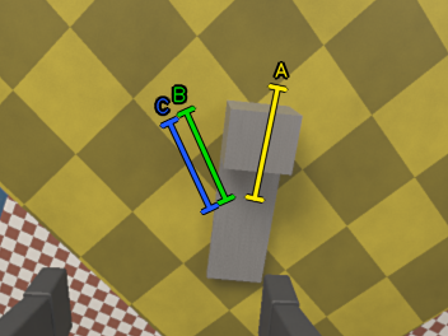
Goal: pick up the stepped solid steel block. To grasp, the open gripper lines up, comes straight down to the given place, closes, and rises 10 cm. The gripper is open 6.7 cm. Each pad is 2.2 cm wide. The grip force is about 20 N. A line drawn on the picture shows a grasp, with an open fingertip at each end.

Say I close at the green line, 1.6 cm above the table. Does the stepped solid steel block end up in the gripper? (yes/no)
no
